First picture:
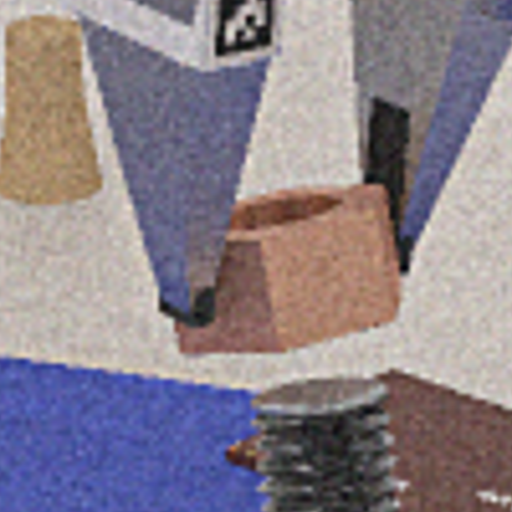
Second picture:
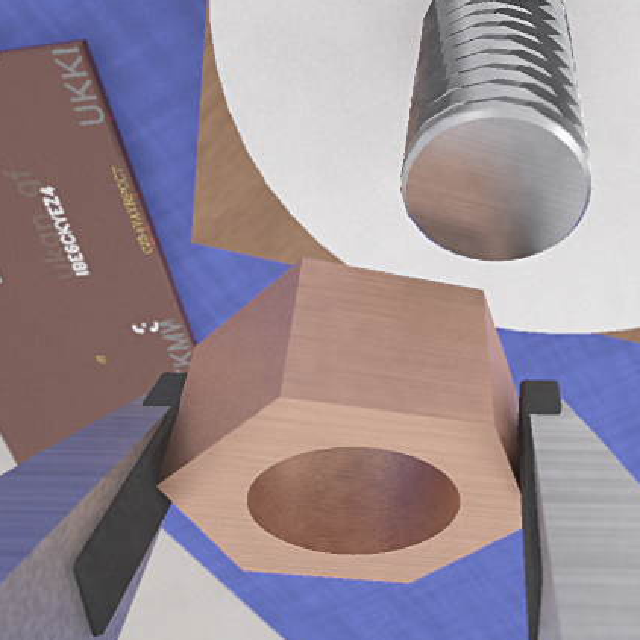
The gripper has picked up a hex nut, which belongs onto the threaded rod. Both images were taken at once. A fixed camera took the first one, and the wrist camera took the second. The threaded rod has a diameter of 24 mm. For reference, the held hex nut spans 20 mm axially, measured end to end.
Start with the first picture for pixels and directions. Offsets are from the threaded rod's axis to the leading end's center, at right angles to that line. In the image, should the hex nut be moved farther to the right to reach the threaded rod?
Yes

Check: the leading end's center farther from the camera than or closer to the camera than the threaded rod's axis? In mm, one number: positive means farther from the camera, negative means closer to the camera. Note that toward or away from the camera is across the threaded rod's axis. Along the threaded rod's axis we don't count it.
31

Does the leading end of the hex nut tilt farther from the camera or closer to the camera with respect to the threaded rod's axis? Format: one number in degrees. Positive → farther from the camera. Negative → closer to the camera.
2

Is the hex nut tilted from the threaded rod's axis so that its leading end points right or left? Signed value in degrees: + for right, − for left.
4
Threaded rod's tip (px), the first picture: (317, 391)
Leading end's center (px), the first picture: (293, 324)
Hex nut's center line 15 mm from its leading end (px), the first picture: (278, 242)
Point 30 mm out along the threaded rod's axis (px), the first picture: (297, 217)
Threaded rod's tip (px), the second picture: (496, 195)
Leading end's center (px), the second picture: (364, 369)
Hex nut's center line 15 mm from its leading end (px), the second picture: (358, 465)
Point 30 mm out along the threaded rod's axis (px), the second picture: (496, 395)
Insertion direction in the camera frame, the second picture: [0.01, -0.68, 0.73]
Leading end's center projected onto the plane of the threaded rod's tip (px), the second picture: (370, 334)
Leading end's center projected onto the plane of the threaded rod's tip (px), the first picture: (297, 359)

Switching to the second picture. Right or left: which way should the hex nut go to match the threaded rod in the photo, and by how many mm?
Right, 15 mm
